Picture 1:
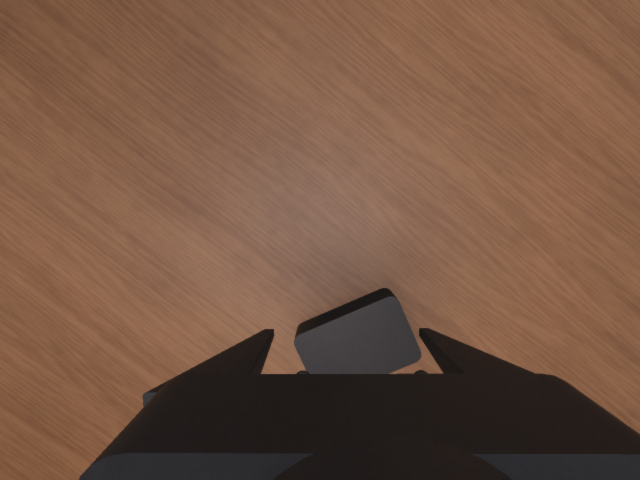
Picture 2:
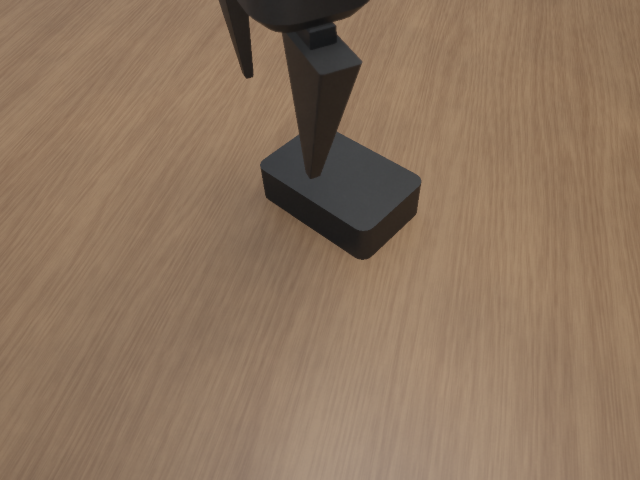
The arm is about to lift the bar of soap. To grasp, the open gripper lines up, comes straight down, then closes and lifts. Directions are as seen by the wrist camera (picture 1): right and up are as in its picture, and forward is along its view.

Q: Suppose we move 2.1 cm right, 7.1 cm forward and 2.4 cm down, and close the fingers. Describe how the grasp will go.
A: A finger hits the bar of soap on the way in.

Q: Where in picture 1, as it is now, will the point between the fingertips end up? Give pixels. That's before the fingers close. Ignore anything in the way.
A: (367, 336)

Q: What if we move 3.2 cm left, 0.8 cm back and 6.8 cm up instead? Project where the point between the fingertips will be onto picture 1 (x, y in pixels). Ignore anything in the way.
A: (280, 197)

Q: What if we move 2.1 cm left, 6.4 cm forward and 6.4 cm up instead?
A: (309, 216)

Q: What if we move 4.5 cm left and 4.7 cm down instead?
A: (258, 423)
